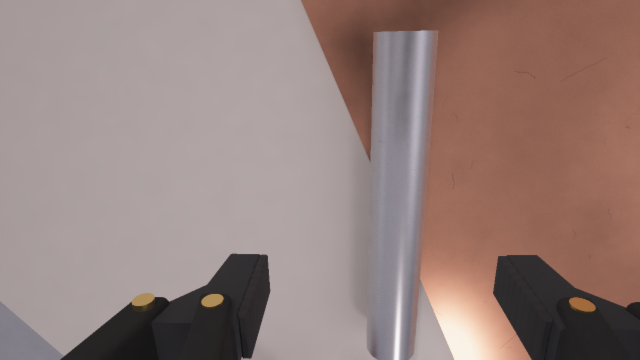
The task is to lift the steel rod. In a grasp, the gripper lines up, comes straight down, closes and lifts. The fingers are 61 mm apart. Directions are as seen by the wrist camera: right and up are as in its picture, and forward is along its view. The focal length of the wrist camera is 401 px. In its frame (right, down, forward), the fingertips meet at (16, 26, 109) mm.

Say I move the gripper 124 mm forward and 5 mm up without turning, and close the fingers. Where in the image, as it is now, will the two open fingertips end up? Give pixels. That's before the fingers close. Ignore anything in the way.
(296, 216) and (401, 215)

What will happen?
A finger hits the steel rod on the way in.
